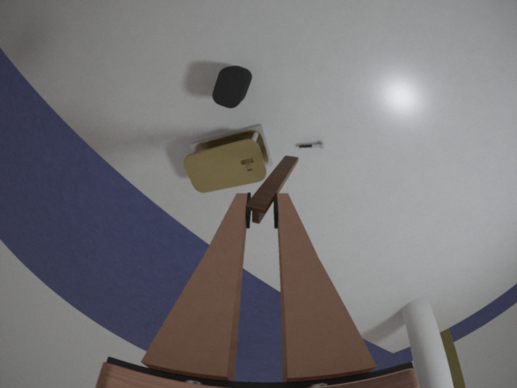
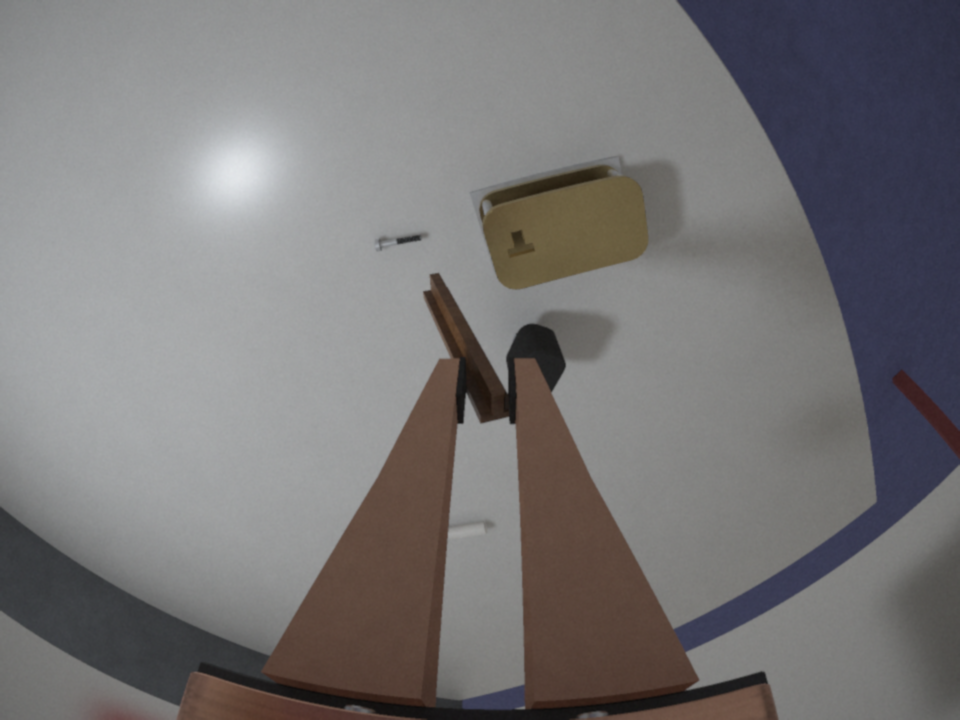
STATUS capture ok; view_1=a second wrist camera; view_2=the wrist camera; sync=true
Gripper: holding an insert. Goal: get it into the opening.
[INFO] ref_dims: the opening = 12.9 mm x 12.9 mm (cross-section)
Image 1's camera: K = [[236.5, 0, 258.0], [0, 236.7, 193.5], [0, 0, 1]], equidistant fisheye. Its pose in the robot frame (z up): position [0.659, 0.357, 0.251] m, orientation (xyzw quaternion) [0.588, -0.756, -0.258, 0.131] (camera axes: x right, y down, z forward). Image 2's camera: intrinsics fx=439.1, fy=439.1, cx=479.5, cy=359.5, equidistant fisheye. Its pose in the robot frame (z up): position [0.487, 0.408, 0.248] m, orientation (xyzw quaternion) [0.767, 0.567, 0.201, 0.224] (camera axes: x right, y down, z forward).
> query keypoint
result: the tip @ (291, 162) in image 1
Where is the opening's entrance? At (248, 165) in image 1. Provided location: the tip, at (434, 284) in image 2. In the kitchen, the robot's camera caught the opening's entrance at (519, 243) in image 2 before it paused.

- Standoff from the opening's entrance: 17.1 mm
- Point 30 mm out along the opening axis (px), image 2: (528, 266)

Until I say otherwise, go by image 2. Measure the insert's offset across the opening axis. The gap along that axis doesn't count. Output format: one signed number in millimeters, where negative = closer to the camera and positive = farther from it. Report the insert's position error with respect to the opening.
8.5

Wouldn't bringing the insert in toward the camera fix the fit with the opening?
Yes

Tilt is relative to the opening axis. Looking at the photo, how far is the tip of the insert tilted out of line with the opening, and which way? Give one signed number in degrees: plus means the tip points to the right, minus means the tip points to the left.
-14.7°
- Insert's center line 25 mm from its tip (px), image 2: (448, 310)
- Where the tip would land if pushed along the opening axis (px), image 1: (291, 154)
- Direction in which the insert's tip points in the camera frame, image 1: [0.36, -0.47, 0.81]

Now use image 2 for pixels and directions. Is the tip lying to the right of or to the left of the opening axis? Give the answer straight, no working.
Left

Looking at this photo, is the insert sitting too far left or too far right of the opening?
It's sitting too far left.

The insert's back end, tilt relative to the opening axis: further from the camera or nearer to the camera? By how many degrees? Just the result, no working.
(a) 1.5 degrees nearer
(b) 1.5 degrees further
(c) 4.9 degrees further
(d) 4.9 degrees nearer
c

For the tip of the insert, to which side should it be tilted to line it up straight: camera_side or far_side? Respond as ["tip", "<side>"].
["tip", "far_side"]
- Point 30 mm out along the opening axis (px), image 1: (243, 180)
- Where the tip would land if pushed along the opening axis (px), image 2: (435, 270)
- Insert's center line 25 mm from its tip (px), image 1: (284, 173)

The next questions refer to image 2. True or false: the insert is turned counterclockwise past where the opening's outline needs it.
False

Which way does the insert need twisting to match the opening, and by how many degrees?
Counterclockwise, 15.1°

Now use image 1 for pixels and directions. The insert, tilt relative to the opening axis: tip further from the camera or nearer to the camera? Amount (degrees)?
1.2 degrees further

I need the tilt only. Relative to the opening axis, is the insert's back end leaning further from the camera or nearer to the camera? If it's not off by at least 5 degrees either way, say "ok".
ok
